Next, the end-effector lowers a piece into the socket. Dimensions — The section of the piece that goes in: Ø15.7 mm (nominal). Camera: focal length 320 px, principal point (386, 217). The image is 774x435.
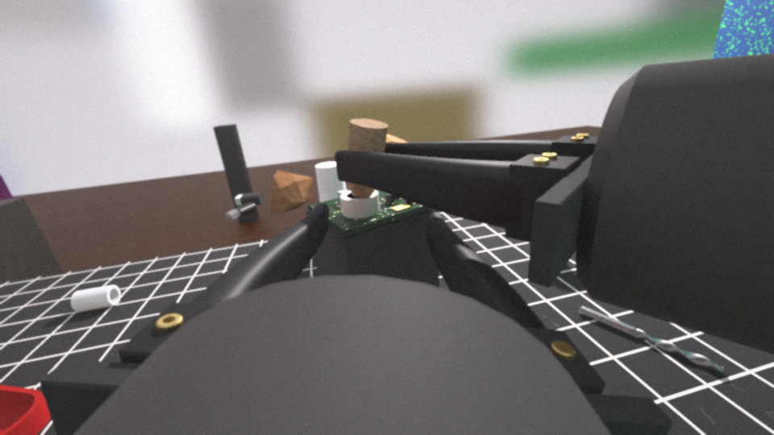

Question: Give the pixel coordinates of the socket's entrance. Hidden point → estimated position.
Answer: (359, 194)

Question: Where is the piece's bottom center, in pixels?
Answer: (361, 193)

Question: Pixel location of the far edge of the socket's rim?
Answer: (358, 191)

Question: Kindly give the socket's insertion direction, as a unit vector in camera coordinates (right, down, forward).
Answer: [0.08, 0.93, 0.37]

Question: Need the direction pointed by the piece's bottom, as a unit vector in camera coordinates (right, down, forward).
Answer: [-0.14, 0.87, 0.47]

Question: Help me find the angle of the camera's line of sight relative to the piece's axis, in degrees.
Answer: 65°

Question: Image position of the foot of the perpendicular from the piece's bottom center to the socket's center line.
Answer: (358, 190)

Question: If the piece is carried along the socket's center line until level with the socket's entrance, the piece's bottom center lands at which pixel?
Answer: (361, 197)

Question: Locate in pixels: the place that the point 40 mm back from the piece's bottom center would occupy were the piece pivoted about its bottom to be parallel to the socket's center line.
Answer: (354, 128)

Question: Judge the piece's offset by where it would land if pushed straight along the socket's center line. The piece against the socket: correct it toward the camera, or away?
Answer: away

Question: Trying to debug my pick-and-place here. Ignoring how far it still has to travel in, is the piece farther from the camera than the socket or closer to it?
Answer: Closer

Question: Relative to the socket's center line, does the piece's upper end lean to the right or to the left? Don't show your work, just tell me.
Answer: right

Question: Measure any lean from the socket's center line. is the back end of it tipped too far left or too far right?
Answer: right

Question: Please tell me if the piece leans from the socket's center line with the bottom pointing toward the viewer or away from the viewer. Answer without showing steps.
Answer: away

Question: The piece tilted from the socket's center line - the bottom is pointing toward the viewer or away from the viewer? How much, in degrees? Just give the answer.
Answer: away, 8°
